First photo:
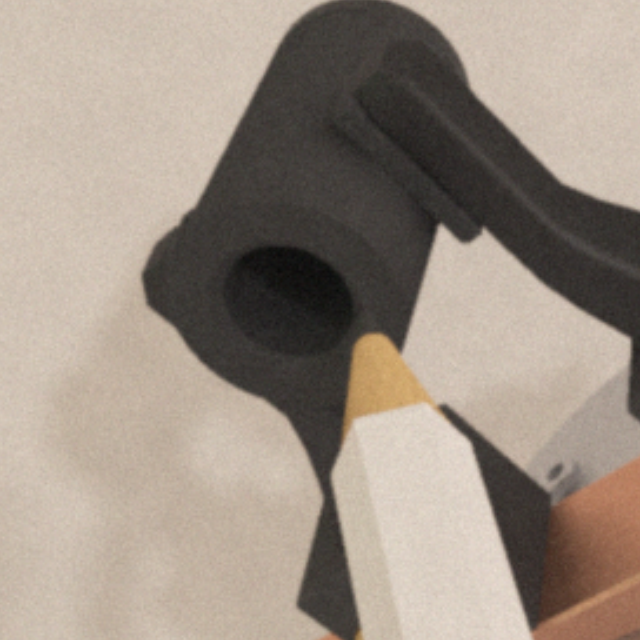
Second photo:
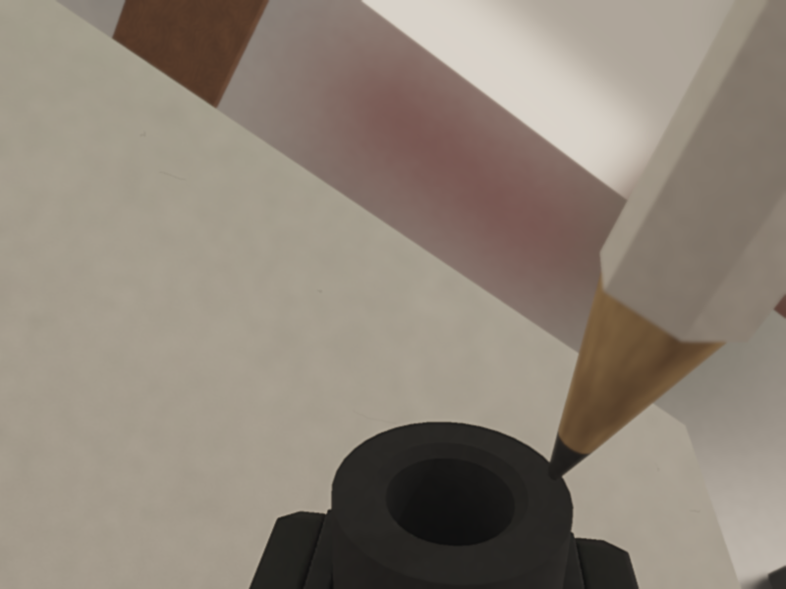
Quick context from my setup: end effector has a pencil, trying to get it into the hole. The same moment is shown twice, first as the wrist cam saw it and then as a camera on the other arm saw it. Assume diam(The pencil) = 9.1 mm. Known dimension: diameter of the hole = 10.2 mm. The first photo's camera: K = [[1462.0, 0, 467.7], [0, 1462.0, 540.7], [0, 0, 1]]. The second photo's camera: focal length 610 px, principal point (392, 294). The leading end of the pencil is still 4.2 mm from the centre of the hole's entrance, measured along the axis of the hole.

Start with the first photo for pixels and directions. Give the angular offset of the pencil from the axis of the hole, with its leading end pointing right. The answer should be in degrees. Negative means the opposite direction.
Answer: -17.3
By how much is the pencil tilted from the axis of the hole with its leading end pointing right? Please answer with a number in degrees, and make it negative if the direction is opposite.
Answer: -17.3
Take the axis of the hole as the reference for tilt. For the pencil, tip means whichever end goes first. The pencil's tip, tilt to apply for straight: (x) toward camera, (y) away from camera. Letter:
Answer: x
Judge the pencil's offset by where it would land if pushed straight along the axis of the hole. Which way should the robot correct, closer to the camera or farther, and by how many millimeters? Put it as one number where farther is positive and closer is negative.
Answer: +5.2 mm
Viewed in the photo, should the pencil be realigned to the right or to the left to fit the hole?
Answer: Left
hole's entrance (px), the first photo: (285, 310)
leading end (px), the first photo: (364, 318)
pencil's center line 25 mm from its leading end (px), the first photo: (424, 550)
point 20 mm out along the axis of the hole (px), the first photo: (216, 486)
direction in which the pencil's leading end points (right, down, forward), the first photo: [-0.19, -0.66, 0.73]
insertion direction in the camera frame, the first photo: [0.14, -0.69, 0.71]
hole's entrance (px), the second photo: (450, 488)
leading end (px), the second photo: (553, 474)
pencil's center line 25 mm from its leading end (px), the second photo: (762, 149)
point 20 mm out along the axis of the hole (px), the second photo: (465, 244)
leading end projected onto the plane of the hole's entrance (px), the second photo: (546, 521)
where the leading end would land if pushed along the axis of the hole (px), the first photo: (375, 284)
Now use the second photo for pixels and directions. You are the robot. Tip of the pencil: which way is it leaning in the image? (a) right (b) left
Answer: b
